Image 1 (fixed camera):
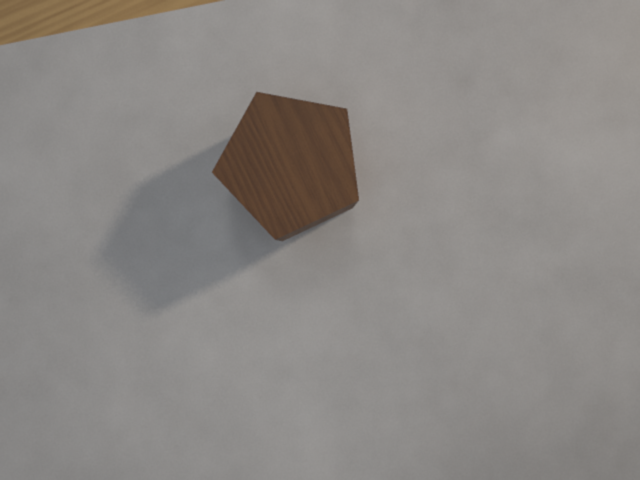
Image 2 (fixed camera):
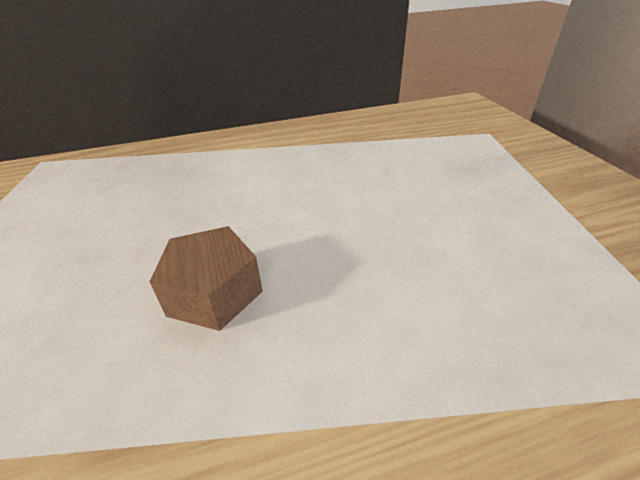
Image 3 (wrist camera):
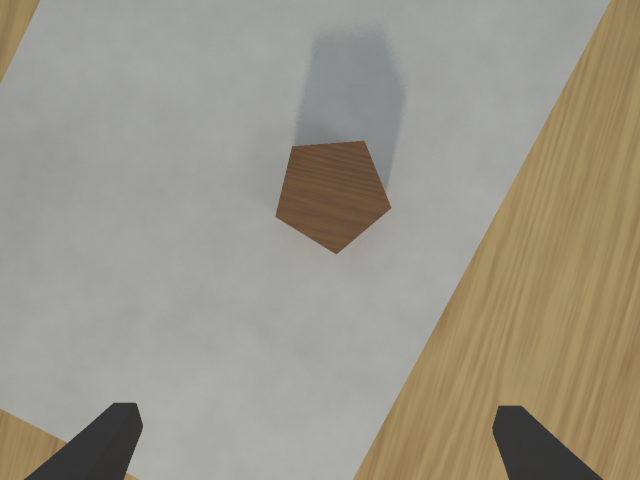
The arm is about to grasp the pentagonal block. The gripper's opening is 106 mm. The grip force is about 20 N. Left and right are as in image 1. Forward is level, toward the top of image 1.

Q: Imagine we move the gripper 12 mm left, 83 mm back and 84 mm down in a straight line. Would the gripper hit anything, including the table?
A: No
